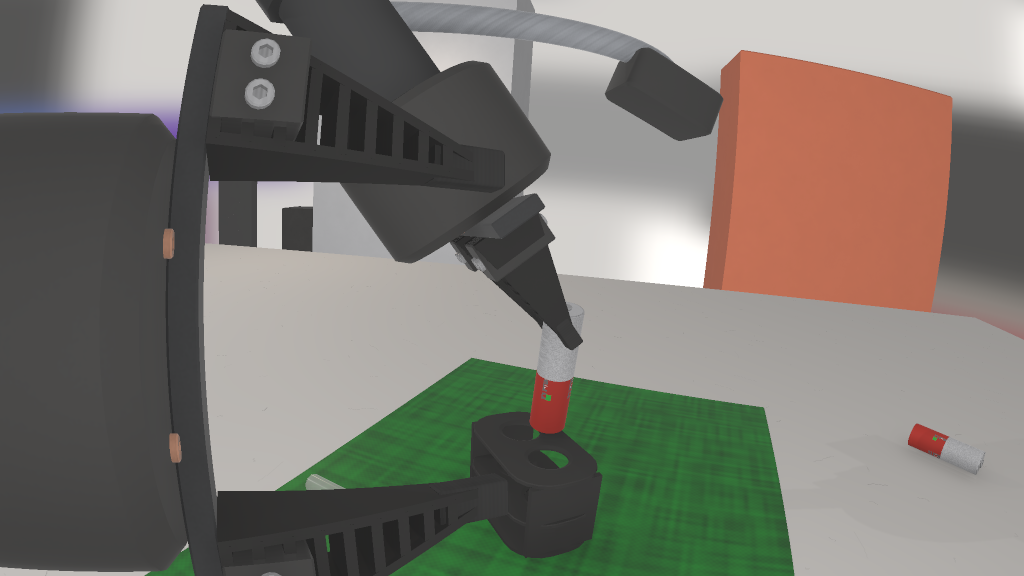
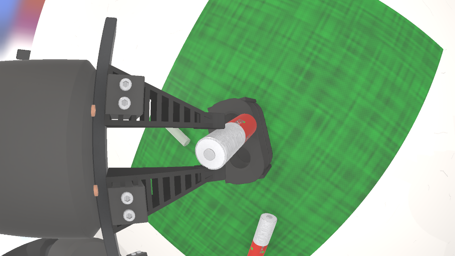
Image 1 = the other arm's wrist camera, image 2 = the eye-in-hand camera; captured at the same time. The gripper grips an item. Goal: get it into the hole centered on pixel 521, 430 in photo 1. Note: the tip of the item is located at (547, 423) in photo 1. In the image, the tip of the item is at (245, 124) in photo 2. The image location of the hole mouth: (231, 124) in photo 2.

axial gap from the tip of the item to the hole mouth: 3 mm

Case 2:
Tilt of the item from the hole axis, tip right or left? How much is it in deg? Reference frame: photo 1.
3° left

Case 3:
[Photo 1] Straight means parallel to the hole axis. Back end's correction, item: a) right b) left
b
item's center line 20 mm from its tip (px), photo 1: (552, 391)
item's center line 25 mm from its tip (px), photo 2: (235, 133)
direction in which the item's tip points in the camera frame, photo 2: [0.36, -0.25, 0.90]

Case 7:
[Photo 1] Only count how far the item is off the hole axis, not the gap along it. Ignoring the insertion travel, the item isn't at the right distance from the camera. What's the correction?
Bring it closer to the camera.

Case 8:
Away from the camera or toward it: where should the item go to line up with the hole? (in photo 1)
Toward it
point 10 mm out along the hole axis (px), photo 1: (522, 412)
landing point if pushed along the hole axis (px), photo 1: (546, 428)

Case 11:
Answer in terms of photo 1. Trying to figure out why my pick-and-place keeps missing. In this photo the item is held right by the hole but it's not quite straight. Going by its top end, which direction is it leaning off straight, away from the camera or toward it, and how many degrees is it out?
Toward the camera, 9°

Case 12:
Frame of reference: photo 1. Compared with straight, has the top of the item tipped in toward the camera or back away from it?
It has tipped 9 degrees in toward the camera.
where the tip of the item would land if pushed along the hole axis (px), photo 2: (246, 124)
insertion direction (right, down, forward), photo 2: [0.37, -0.08, 0.92]
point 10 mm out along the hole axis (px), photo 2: (226, 125)
